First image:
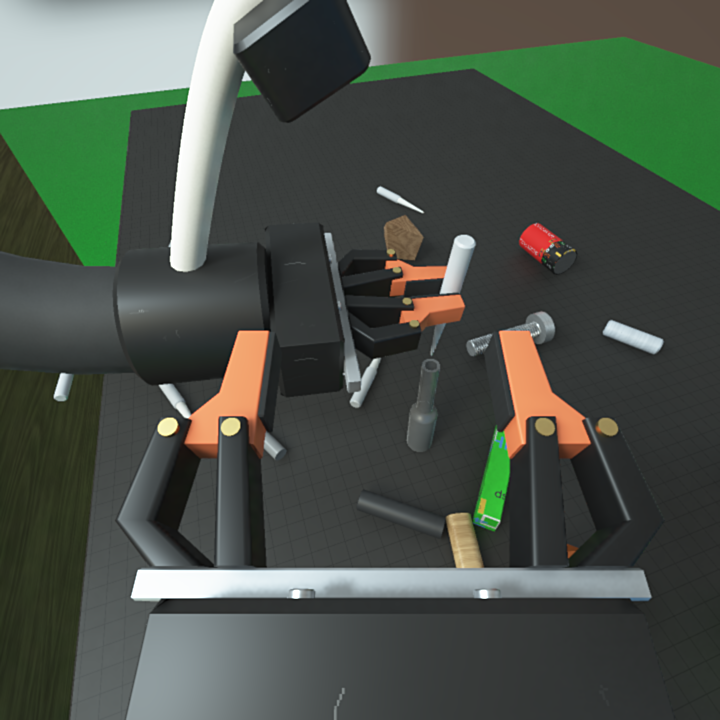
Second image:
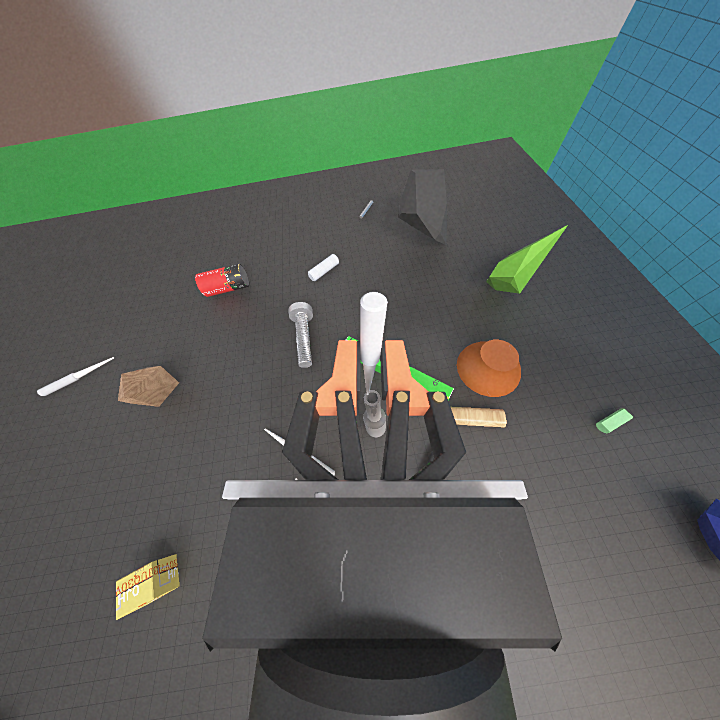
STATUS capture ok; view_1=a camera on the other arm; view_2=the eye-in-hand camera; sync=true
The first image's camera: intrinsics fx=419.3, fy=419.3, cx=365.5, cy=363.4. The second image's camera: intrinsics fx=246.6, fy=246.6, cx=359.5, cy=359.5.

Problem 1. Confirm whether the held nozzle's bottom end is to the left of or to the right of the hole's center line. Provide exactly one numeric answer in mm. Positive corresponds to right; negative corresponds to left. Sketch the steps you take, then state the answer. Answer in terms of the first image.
Tip at (431, 354), hole at (431, 365)
Gap along the axis ≈ 8.1 mm
Pushed straight in, it lands at (430, 362)
Its miss has a component of 1.4 px left
Scale that way ≈ 1.53 px/mm
Offset = 1.4 / 1.53 = 0.9 mm
Answer: -0.9
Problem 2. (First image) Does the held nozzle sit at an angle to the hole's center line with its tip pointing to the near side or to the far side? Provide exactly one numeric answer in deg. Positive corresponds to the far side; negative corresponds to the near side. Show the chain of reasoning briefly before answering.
Tip at (431, 354)
50 mm back along its center line: (448, 298)
If it were straight, that would be at (440, 294)
The difference has a component of 3.2 px to the near side
At about 1.16 px/mm, that's 3.2 / 1.16 = 2.8 mm
Its back end leans asin(2.8 / 50) = 3° that way, so its tip points to the far side
Answer: 3
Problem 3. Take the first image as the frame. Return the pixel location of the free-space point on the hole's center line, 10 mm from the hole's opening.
(432, 355)
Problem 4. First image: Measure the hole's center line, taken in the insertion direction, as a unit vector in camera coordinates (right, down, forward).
[0.02, 0.65, 0.76]
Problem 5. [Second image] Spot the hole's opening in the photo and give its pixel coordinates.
(372, 397)
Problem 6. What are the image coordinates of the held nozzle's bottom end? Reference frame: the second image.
(367, 393)
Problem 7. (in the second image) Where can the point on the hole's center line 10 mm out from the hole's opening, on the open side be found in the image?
(371, 393)
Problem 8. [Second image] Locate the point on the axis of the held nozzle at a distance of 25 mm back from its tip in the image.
(368, 377)
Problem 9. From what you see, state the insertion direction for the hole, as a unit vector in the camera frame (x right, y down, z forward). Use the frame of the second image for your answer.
[0.09, 0.46, 0.88]
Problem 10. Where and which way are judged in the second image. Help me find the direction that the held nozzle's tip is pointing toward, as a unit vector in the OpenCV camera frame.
[0.00, 0.51, 0.86]
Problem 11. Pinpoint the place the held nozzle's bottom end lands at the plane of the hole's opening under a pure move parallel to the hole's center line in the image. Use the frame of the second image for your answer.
(368, 397)
